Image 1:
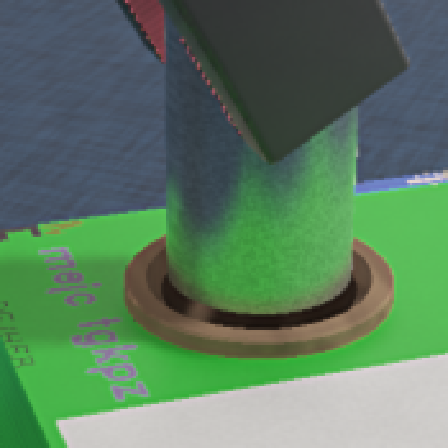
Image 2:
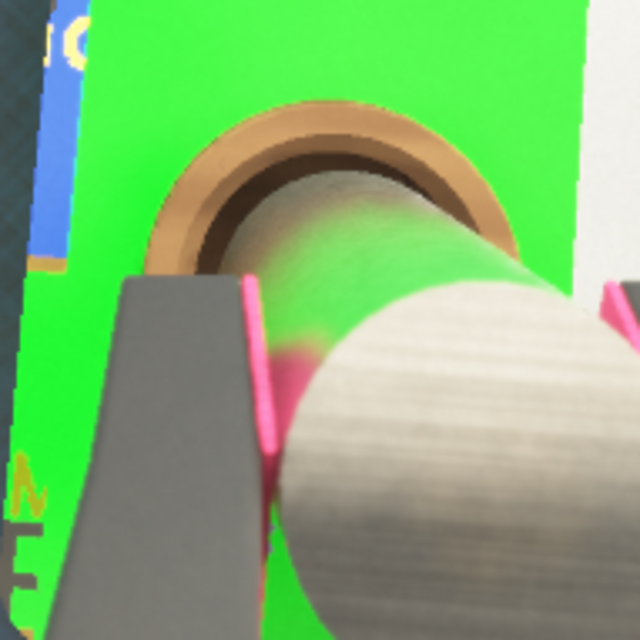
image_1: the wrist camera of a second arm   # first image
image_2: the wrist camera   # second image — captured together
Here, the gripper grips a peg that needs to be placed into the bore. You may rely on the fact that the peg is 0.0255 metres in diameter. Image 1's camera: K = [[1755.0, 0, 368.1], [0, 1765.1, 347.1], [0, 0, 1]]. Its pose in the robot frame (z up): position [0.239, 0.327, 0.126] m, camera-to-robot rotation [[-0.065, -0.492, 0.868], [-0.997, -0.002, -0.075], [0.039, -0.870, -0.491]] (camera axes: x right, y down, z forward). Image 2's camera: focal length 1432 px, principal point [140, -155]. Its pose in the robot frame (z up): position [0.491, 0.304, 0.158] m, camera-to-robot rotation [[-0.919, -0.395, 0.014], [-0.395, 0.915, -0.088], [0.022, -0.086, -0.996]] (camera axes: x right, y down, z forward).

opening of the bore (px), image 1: [259, 274]
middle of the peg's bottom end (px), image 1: [259, 269]
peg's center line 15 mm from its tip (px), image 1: [261, 170]
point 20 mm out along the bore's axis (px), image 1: [261, 141]
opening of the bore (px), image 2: [334, 296]
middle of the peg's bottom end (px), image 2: [345, 303]
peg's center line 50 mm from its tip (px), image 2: [479, 484]
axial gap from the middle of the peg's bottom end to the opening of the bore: 1.2 mm
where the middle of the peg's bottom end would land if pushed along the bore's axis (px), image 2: [343, 300]
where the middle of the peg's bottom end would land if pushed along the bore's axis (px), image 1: [259, 278]
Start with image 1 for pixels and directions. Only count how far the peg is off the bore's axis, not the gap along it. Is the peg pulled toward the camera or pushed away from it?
pulled
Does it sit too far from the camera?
No.
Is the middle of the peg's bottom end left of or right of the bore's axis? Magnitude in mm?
0.0 mm
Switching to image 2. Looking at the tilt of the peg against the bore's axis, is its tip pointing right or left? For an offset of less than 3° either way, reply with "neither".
neither
